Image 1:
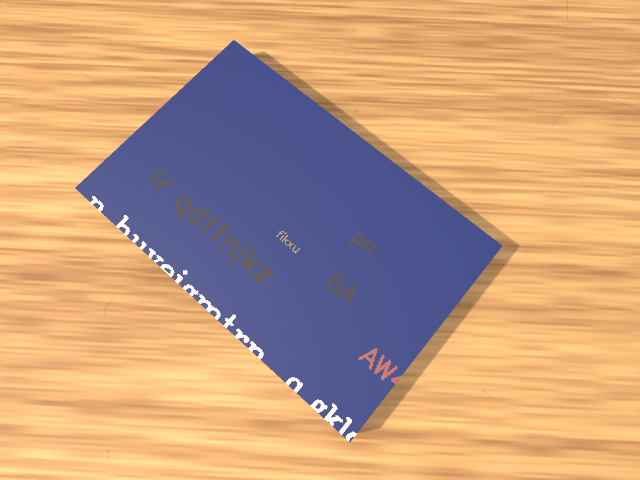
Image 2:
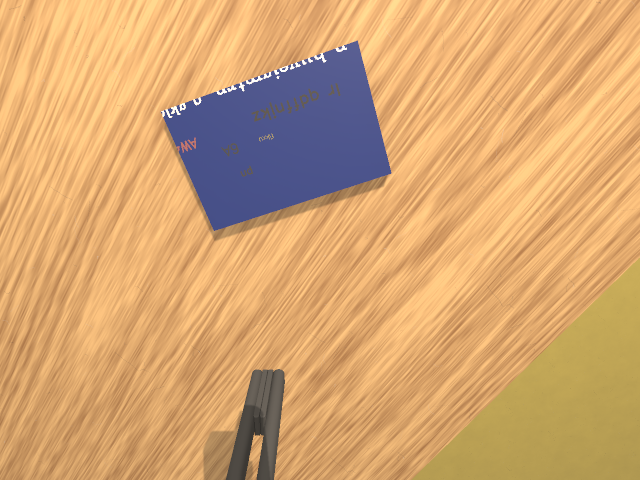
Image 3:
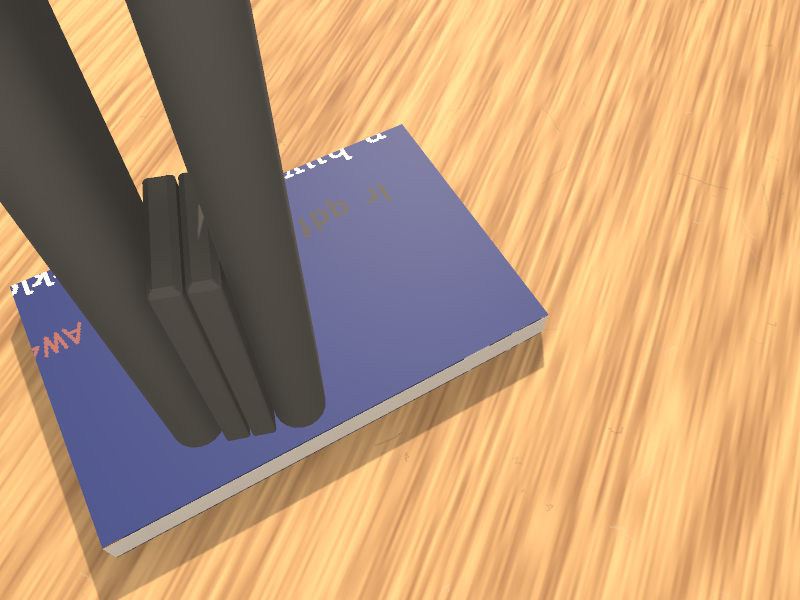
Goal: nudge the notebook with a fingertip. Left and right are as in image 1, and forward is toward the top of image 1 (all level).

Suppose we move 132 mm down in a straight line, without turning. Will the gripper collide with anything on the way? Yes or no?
No
